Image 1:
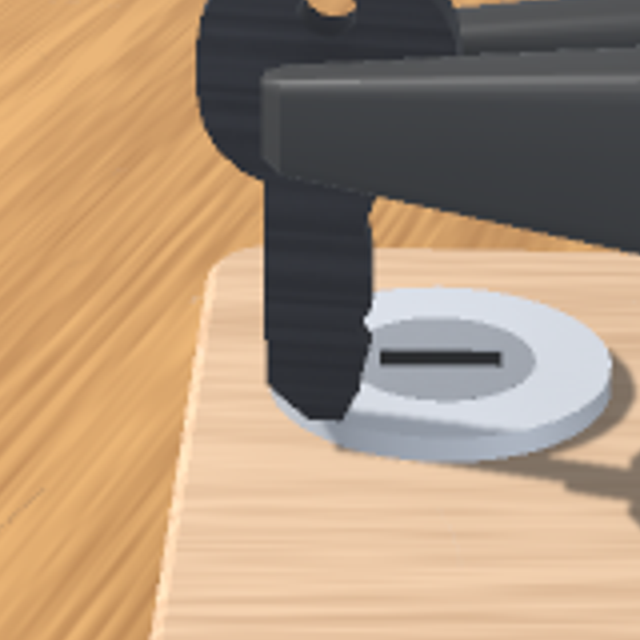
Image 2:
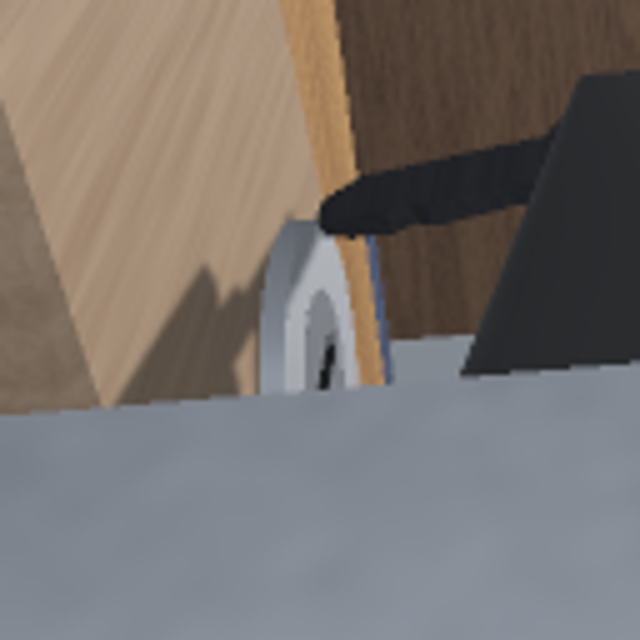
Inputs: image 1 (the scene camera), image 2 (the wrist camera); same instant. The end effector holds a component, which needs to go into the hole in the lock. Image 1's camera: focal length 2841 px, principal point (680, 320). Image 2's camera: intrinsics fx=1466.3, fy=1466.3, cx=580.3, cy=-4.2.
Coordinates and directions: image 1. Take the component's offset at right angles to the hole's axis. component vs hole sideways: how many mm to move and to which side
8.8 mm, right

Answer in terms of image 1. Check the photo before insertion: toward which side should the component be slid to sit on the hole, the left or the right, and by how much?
The right, 8.8 mm

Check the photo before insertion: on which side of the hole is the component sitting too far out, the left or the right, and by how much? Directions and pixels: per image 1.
The left, 8.8 mm

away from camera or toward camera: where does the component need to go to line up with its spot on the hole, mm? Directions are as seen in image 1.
away from camera, 10.1 mm

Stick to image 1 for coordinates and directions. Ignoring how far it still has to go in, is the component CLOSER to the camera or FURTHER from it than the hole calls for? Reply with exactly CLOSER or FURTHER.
CLOSER

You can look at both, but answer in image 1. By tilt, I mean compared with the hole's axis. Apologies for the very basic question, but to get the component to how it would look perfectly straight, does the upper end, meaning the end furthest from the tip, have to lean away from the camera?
Yes

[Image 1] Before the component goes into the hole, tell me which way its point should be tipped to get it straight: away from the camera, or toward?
Toward

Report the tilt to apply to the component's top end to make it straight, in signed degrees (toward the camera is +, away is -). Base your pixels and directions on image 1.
-8.7°
